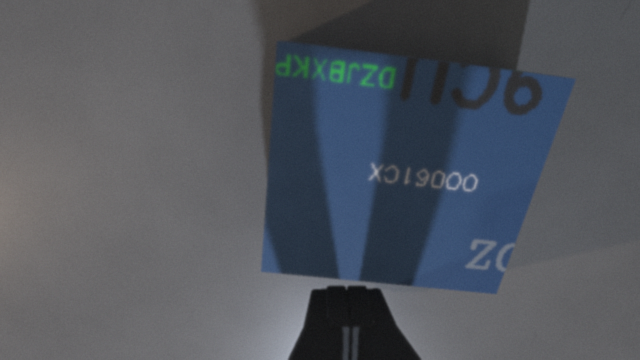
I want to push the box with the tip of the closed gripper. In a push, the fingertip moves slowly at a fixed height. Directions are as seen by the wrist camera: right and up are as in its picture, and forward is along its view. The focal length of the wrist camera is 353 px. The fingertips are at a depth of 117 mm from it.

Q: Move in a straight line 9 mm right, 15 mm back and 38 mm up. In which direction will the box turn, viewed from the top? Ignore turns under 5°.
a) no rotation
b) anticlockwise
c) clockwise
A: a

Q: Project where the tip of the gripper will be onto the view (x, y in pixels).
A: (379, 201)

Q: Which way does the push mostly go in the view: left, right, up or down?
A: up

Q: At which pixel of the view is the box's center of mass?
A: (392, 168)

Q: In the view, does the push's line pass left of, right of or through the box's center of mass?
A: Through it

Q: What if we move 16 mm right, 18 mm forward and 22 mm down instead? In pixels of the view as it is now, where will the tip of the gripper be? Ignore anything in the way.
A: (384, 351)

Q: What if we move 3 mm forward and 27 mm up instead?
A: (345, 229)

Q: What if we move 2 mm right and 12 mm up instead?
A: (350, 275)

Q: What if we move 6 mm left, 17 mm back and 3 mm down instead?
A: (328, 346)
